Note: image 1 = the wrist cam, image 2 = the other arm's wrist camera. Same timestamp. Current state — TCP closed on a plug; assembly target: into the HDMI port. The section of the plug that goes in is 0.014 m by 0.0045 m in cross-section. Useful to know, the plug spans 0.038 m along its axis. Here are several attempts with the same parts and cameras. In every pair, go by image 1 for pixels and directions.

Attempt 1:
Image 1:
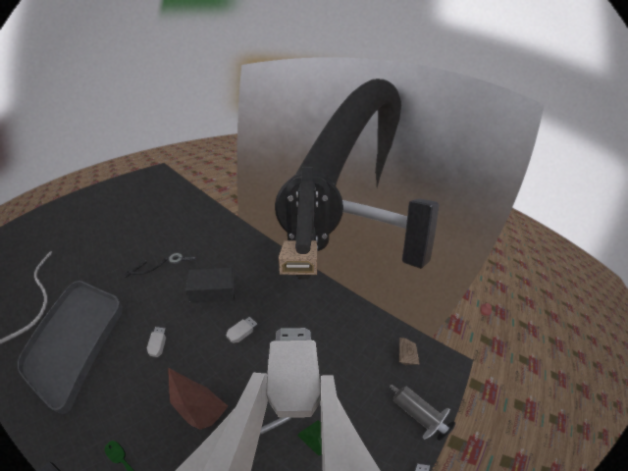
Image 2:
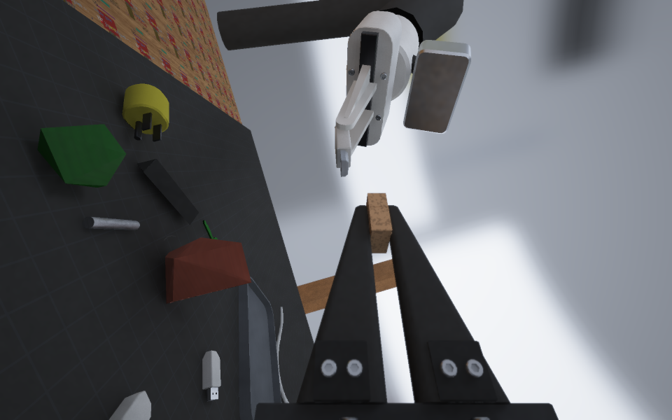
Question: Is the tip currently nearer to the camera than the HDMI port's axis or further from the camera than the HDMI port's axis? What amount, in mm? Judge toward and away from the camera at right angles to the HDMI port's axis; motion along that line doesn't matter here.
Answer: further, 14.9 mm

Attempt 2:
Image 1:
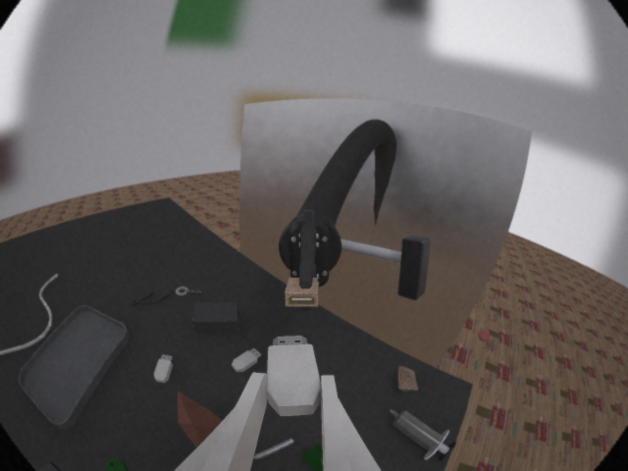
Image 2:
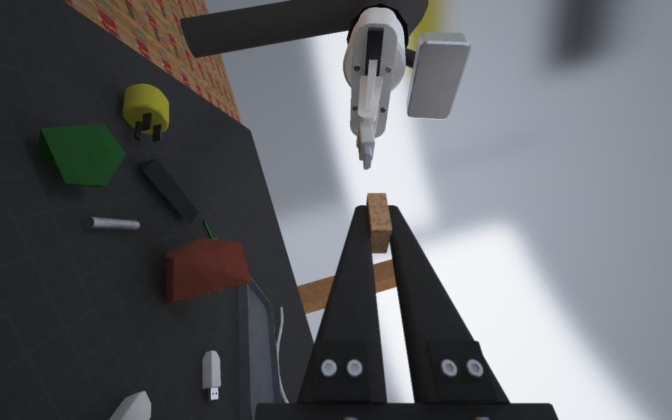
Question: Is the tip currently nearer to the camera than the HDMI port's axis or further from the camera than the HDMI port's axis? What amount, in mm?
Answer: further, 0.6 mm

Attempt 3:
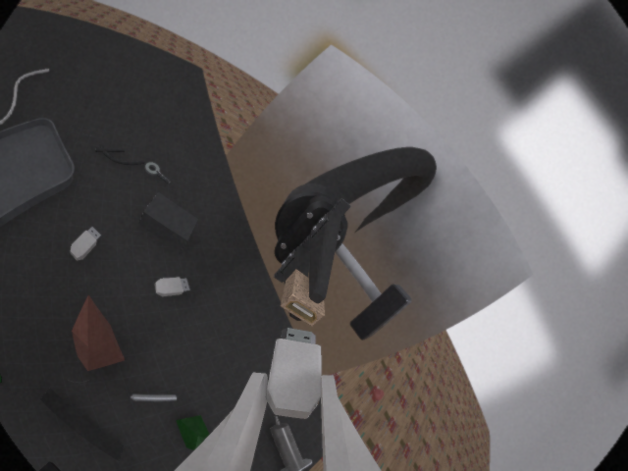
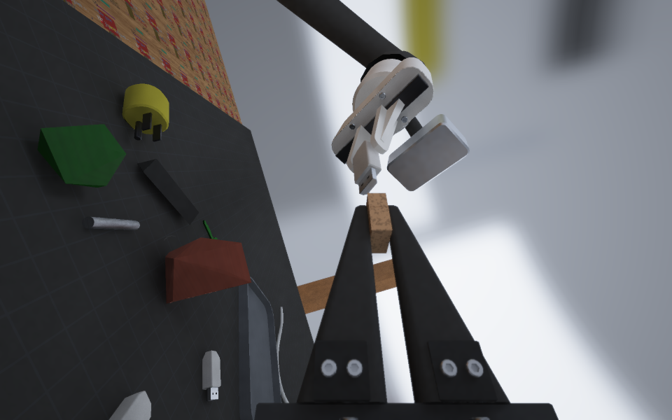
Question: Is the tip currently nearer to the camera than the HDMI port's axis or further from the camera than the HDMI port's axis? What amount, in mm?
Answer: further, 1.4 mm

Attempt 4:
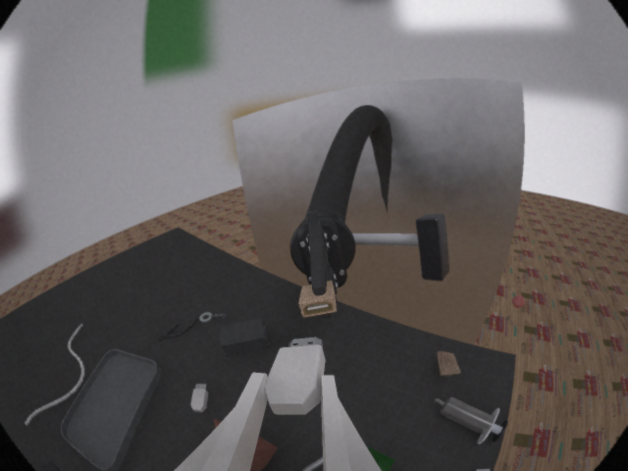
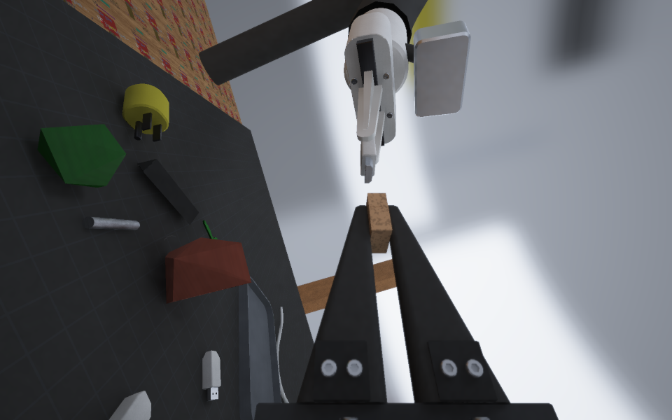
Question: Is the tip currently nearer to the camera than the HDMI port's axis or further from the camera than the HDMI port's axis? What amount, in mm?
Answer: further, 1.6 mm

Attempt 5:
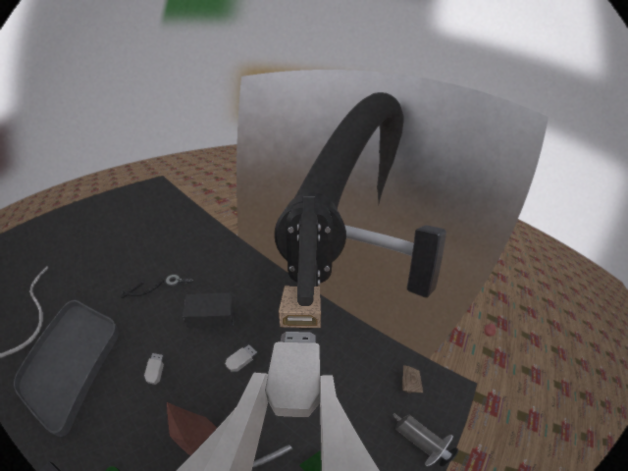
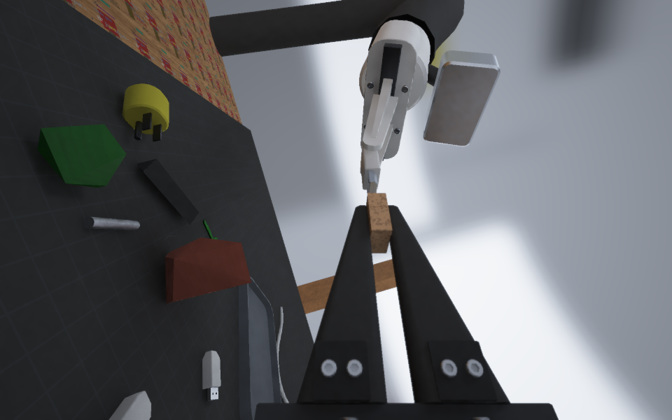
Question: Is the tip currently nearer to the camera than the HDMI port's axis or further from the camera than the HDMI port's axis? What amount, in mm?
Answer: 0.0 mm

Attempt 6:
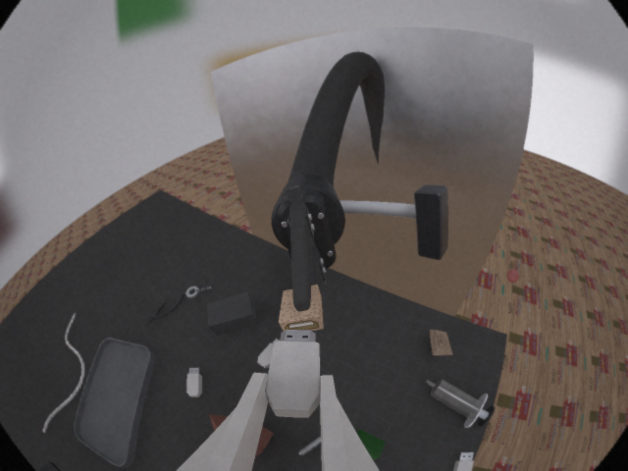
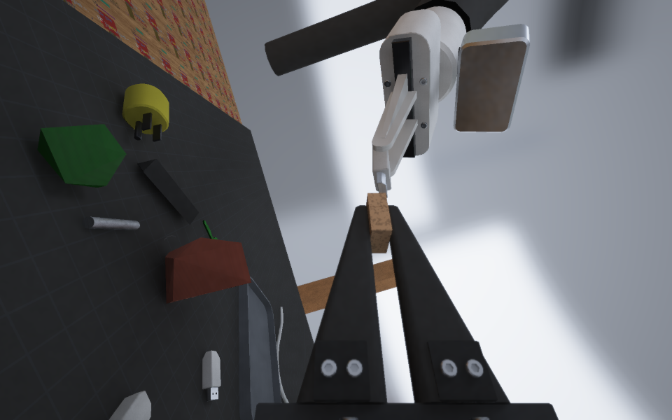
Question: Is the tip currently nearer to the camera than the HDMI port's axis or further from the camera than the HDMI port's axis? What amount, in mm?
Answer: nearer, 5.2 mm
